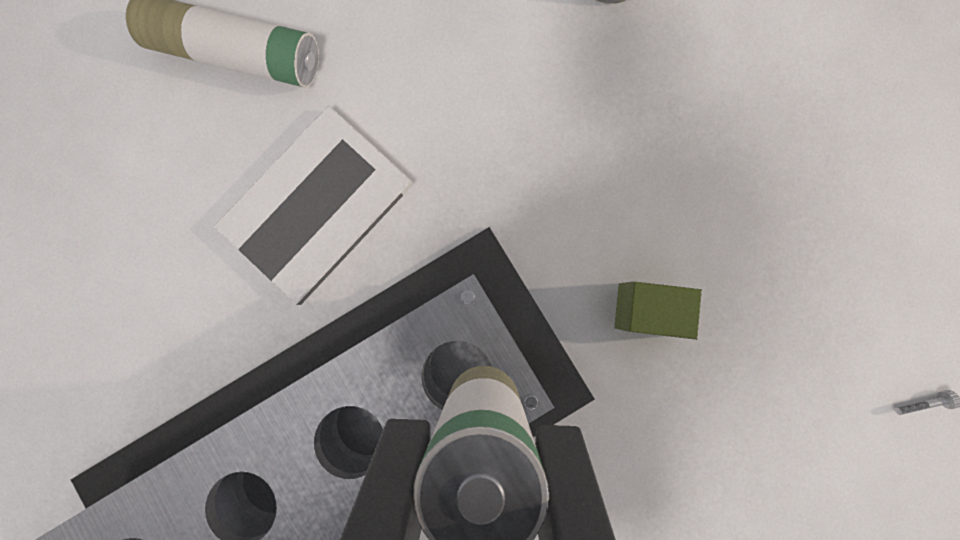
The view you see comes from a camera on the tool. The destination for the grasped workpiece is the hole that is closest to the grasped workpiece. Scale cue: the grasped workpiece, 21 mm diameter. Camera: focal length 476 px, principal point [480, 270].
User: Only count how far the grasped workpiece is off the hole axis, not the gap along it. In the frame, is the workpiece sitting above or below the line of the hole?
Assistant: Below
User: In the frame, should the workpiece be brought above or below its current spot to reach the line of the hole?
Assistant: Above
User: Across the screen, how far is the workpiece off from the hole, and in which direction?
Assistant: 8.8 mm to the right
